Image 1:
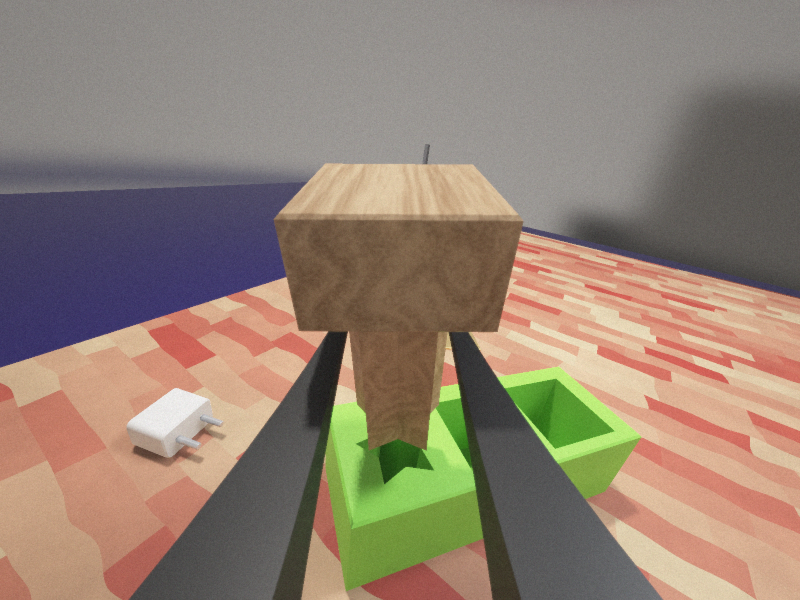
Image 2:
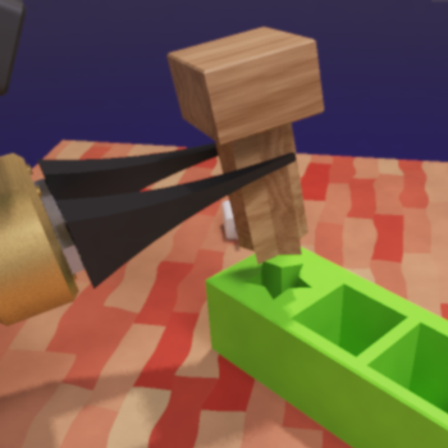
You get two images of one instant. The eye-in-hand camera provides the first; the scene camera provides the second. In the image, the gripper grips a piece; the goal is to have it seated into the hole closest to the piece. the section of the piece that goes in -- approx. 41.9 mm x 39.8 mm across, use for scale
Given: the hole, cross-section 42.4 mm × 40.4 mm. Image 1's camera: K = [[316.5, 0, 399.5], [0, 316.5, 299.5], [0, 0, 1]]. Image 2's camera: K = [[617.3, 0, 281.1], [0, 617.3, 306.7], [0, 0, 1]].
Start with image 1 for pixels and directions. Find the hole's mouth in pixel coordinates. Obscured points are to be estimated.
(397, 445)
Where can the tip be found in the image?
(397, 417)
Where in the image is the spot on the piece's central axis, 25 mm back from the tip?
(398, 383)
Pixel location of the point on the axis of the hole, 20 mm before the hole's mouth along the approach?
(402, 418)
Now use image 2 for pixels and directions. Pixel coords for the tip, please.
(275, 246)
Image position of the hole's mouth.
(278, 278)
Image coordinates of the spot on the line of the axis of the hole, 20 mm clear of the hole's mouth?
(278, 250)
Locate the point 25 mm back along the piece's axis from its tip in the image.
(268, 208)
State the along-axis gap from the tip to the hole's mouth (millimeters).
21.4 mm
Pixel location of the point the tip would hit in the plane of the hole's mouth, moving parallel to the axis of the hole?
(276, 276)
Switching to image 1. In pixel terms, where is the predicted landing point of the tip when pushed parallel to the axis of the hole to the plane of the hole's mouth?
(393, 446)
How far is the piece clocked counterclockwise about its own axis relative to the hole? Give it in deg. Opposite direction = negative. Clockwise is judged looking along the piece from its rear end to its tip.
-19
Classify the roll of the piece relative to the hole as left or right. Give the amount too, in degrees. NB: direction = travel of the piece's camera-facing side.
Left, 19°
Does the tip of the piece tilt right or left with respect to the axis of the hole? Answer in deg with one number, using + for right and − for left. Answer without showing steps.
+5
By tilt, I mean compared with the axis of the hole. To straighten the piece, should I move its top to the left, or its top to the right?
Top to the right
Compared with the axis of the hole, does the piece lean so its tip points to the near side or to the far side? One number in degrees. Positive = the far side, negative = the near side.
+8
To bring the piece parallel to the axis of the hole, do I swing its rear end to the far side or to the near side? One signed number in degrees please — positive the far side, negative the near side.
+8
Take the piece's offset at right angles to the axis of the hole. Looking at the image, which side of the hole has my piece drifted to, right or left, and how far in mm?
Left, 2.3 mm
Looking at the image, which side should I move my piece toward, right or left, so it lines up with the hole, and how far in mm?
Right, 2.3 mm
